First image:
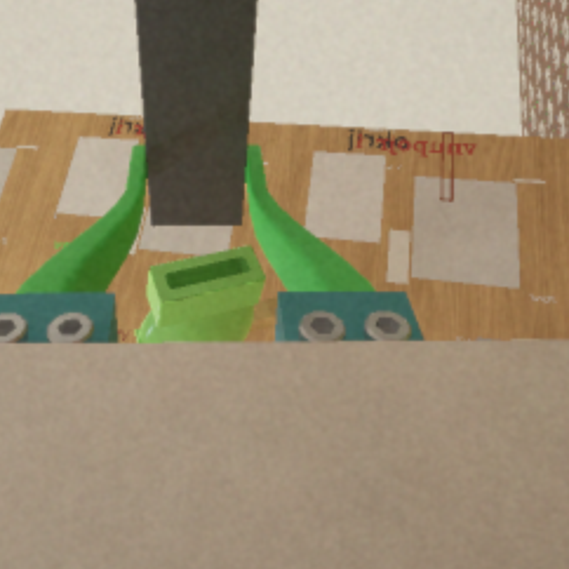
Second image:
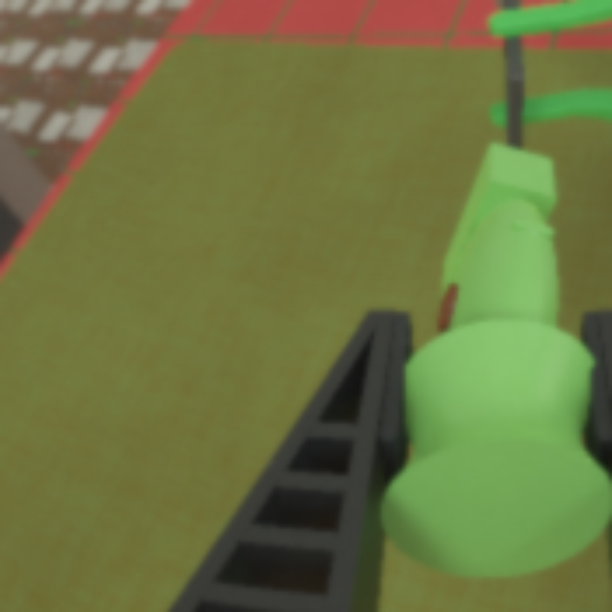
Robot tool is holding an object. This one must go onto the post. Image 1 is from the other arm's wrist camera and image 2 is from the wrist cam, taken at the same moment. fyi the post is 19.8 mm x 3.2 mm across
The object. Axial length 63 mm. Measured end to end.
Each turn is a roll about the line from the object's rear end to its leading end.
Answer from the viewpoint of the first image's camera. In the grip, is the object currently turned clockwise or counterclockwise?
counterclockwise
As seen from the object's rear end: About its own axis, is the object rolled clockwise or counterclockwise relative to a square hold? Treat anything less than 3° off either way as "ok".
clockwise
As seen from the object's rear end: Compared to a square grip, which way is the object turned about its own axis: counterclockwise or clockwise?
clockwise
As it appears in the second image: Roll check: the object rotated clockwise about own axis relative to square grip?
yes
